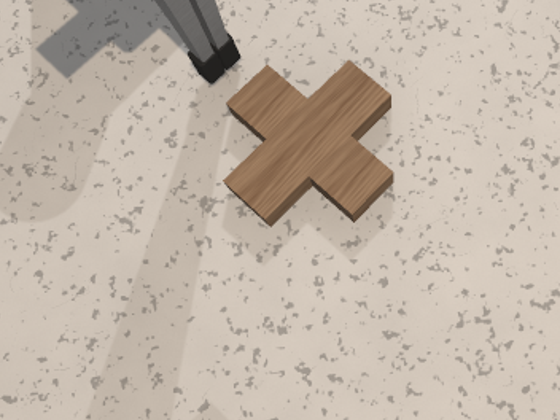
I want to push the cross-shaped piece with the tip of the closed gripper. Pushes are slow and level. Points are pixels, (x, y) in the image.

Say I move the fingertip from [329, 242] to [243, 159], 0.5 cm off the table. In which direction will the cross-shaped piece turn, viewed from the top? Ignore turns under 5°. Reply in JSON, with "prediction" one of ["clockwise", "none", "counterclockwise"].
{"prediction": "clockwise"}
